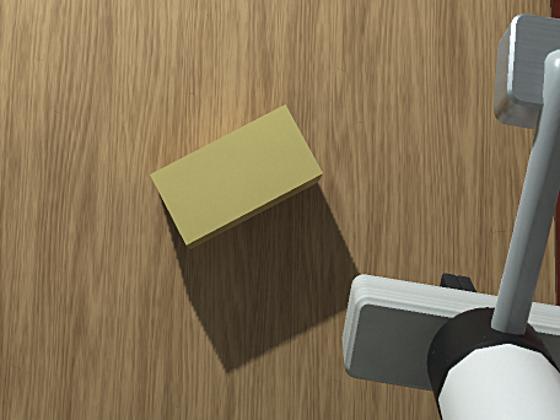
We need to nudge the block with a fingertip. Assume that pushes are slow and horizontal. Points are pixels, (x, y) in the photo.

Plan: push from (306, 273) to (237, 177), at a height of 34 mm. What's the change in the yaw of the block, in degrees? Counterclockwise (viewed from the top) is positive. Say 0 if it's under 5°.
0
